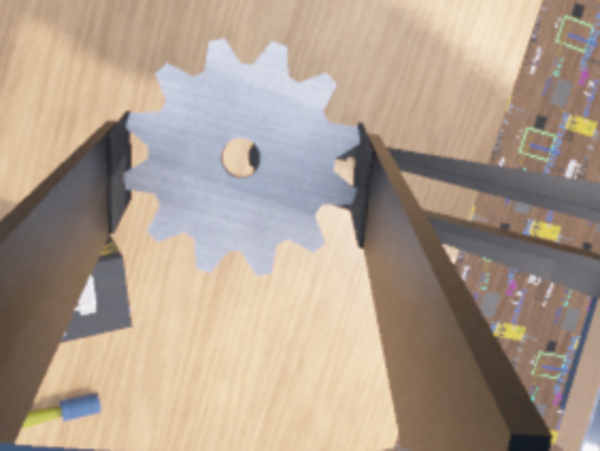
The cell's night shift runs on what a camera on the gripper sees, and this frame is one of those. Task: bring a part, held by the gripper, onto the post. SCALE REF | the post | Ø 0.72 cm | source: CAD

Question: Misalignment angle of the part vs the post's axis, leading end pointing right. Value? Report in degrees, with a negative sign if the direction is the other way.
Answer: 0
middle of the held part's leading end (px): [242, 156]
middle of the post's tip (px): [262, 156]
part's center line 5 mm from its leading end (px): [241, 157]
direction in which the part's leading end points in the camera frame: [0.04, -0.06, 1.00]

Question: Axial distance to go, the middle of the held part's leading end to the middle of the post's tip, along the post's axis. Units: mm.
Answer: Can't tell exactly from nearly end-on: roughly 0 to 15 mm. A side view would help.
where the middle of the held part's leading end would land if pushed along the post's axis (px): [243, 155]
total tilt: 0°
